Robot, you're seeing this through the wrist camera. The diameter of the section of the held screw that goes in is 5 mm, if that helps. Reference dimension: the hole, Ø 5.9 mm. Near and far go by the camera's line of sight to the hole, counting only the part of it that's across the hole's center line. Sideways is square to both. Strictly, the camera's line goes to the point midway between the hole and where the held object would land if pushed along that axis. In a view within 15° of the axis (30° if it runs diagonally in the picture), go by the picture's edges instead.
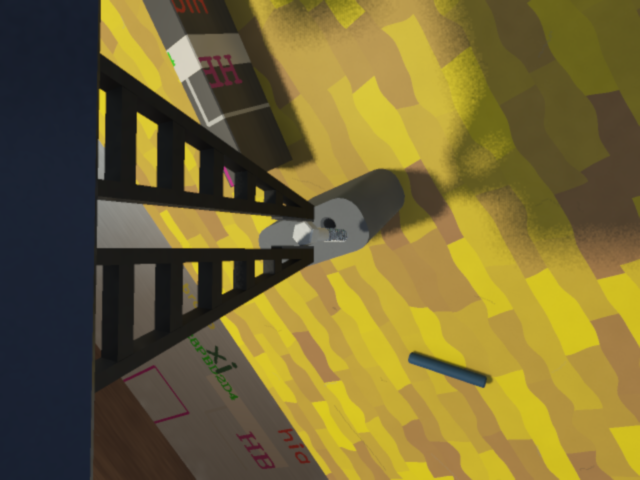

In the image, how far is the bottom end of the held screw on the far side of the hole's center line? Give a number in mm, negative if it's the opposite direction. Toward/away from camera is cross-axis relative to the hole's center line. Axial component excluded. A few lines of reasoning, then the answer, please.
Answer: Leading end at (342, 235), hole at (328, 225)
Gap along the axis ≈ 10.4 mm
Pushed straight in, it lands at (353, 225)
Its miss has a component of 19.0 px nearer to the camera
Scale that way ≈ 1.95 px/mm
Offset = 19.0 / 1.95 = 9.7 mm
Answer: -9.7

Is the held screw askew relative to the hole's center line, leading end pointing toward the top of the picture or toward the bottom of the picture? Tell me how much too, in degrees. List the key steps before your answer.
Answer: Leading end at (342, 235)
20 mm back along its center line: (313, 234)
If it were straight, that would be at (317, 257)
The difference has a component of 20.7 px toward the top of the picture
At about 2.82 px/mm, that's 20.7 / 2.82 = 7.3 mm
Its tail end leans asin(7.3 / 20) = 21° that way, so its leading end points toward the bottom of the picture
Answer: down, 21°

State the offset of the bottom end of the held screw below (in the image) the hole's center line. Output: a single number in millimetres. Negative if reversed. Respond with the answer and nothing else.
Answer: +6.8

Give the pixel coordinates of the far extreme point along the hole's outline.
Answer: (324, 229)

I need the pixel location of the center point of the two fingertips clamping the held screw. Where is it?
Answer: (308, 234)

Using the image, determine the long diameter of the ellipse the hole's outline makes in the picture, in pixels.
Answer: 14 px

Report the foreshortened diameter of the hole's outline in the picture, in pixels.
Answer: 11 px

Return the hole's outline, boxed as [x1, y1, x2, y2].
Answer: [322, 219, 334, 231]

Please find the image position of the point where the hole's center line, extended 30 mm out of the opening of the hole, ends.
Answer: (290, 255)

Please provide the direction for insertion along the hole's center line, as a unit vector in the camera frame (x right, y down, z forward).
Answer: [0.48, -0.40, 0.78]

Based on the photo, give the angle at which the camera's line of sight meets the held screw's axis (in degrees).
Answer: 31°

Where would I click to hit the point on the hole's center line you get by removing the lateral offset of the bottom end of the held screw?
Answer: (316, 235)
